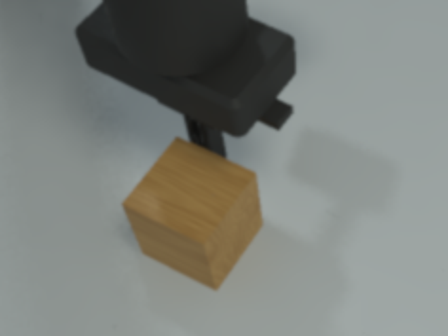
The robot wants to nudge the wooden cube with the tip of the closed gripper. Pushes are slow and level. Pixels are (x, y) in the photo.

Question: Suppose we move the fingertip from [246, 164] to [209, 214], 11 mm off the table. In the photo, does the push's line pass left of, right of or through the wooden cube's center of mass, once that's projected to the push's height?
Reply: Through it

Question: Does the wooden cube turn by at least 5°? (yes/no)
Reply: no
